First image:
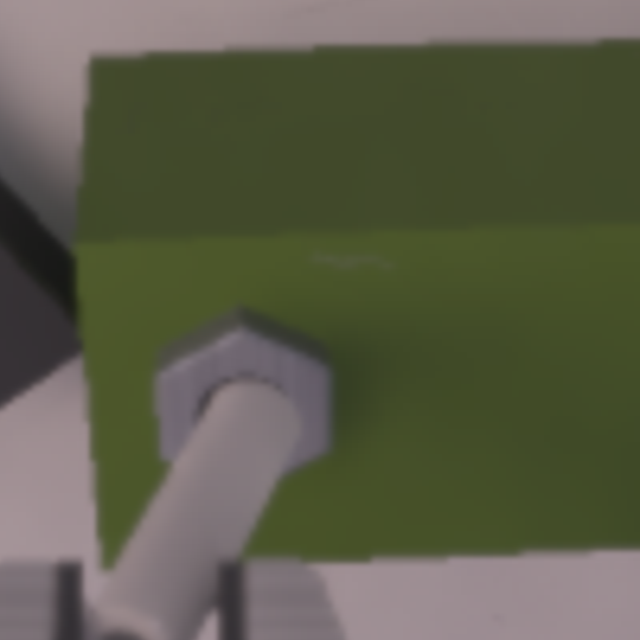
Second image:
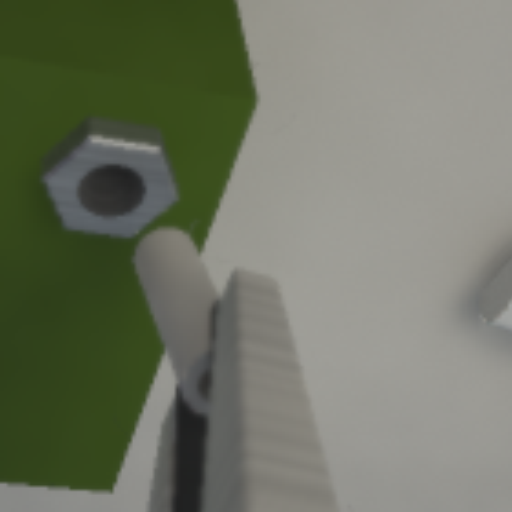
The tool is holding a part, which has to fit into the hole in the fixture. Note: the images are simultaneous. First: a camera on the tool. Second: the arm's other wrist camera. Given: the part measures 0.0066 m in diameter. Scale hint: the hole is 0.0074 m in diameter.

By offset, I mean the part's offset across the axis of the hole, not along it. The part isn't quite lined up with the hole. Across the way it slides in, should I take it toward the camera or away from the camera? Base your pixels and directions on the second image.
toward
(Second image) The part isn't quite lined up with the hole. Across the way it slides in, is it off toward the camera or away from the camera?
away
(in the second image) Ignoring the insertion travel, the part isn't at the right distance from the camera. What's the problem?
It's too far from the camera.
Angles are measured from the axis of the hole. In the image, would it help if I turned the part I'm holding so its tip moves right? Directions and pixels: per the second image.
Yes
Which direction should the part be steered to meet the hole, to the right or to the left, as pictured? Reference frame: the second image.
It should be steered to the left.
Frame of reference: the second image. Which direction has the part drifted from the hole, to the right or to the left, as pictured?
It has drifted to the right.
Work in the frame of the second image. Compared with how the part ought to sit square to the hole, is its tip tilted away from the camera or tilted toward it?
Away from the camera
